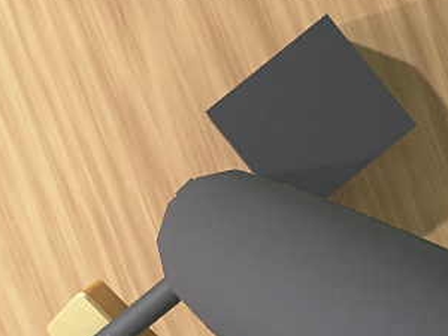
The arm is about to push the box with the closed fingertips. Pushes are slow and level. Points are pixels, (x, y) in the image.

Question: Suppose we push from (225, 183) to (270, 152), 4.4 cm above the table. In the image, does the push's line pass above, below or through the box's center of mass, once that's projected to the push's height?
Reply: Through it

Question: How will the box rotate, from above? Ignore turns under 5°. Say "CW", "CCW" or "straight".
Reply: straight
